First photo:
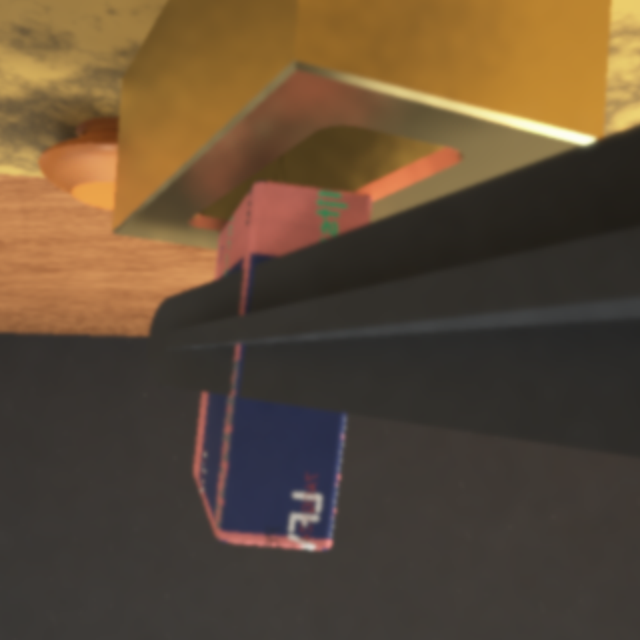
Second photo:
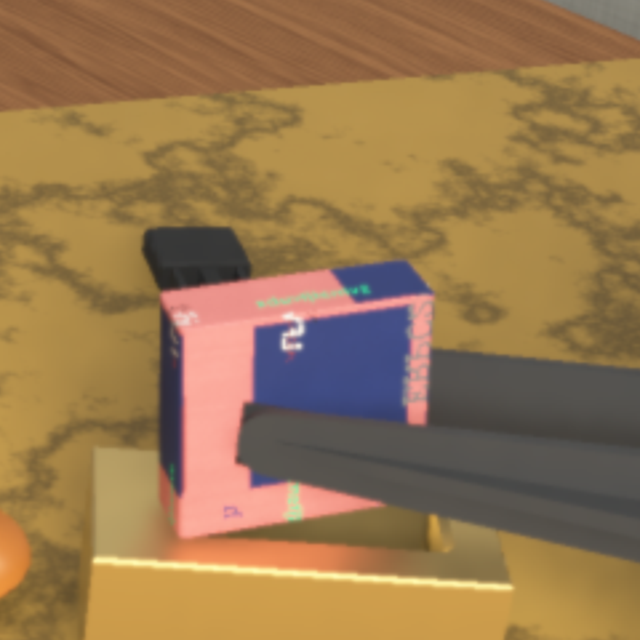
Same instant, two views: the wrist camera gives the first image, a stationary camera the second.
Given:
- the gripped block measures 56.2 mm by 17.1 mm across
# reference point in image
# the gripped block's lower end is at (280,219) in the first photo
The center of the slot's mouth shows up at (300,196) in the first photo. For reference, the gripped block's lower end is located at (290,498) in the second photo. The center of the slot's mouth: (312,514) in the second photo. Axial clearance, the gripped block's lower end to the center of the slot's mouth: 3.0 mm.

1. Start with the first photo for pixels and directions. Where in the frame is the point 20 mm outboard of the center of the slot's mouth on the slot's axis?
(293,312)
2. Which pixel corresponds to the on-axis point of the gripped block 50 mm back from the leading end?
(249,495)
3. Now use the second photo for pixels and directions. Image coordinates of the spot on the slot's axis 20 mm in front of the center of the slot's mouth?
(324,437)
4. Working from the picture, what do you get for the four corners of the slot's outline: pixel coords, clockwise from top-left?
(180,481), (435,499), (447,547), (183,529)
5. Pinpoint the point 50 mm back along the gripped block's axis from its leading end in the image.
(296,299)
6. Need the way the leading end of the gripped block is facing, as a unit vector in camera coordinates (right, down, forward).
[0.00, 0.89, 0.46]
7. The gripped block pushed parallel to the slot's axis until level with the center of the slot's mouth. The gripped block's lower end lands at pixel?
(288,509)
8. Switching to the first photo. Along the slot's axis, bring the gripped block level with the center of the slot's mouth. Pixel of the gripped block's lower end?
(282,202)
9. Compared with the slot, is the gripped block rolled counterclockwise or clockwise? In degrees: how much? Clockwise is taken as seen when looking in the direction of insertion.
Counterclockwise, 15°
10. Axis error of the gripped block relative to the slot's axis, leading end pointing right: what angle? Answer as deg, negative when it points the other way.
3
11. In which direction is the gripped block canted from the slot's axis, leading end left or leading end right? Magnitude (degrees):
Right, 3°
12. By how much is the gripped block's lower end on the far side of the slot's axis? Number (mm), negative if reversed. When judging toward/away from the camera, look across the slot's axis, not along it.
4.2
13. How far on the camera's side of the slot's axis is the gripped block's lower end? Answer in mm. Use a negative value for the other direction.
-4.2
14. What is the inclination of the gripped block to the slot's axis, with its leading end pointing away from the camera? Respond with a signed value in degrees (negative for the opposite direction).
-5
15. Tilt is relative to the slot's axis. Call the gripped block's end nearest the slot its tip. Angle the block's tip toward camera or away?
away
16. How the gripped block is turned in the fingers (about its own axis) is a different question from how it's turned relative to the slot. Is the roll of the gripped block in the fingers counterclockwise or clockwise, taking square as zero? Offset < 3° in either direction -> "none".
Counterclockwise
